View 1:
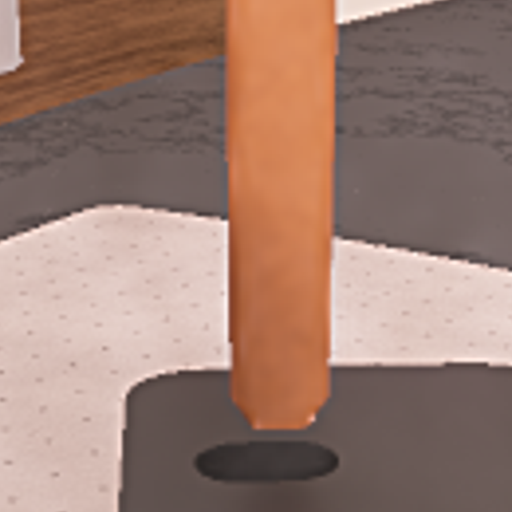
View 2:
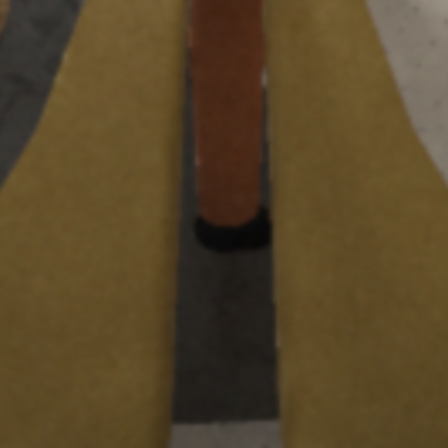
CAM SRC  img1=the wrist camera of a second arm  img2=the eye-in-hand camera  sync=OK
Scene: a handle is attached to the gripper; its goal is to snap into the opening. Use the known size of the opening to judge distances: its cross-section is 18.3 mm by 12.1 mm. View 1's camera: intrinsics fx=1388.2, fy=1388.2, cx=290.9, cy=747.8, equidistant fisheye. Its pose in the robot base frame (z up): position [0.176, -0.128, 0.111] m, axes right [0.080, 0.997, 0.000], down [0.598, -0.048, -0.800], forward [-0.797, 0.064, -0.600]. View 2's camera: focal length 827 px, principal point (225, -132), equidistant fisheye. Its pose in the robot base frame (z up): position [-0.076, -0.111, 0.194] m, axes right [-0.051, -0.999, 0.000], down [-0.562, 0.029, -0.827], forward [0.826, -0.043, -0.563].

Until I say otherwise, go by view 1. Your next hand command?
It's lined up and straight, so push it straight in.
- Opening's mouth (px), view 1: (266, 461)
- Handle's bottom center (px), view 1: (279, 423)
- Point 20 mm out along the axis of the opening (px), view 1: (265, 311)
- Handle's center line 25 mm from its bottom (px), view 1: (280, 231)
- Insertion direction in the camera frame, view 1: [0.00, 0.80, 0.60]
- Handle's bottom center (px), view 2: (228, 218)
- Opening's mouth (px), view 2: (236, 227)
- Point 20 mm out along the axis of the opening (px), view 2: (237, 176)
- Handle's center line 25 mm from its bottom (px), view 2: (228, 149)
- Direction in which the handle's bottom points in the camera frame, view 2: [0.01, 0.83, 0.56]
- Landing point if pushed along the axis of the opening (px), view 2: (228, 229)
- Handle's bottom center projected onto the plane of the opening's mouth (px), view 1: (279, 459)
